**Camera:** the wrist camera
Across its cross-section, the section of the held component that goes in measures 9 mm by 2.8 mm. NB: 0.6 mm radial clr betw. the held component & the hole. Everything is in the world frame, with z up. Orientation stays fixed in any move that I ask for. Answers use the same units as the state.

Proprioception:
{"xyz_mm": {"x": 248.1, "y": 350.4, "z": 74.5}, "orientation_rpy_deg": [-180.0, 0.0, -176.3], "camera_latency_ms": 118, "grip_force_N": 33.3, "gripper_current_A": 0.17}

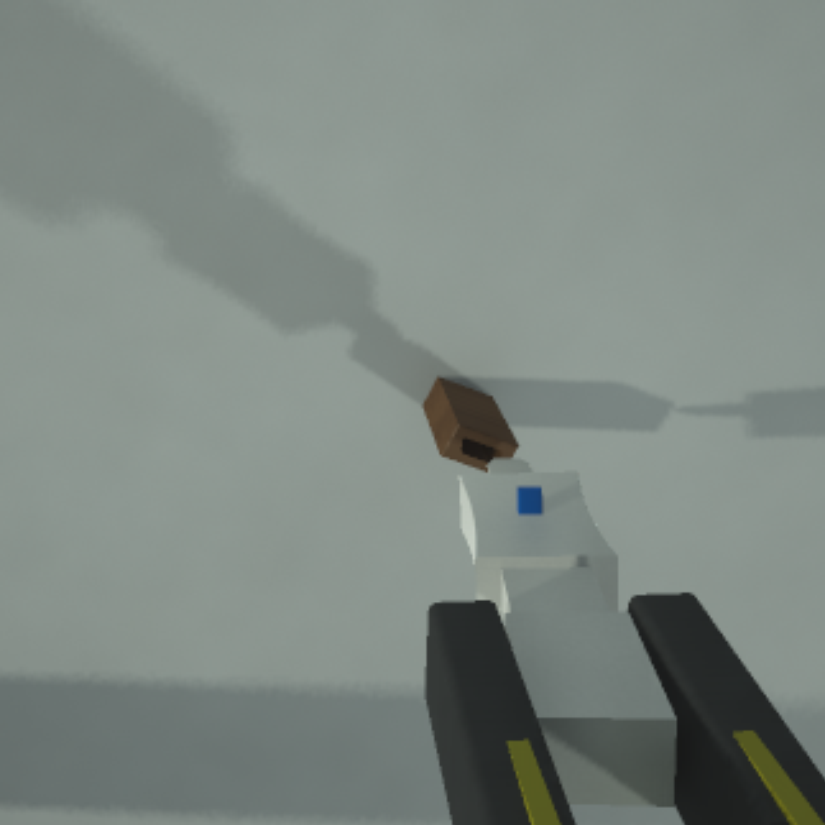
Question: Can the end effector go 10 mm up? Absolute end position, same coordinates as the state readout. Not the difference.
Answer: {"x": 248.1, "y": 350.4, "z": 84.5}

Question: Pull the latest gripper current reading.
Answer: 0.17 A

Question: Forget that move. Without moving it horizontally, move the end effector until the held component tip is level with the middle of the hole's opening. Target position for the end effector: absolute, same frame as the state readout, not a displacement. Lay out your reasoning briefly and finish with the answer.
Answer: Now at {"x": 248.1, "y": 350.4, "z": 74.5}
Move by {"x": 0.0, "y": 0.0, "z": -3.2}
x: 248.1 + 0.0 = 248.1
y: 350.4 + 0.0 = 350.4
z: 74.5 - 3.2 = 71.3
=> {"x": 248.1, "y": 350.4, "z": 71.3}
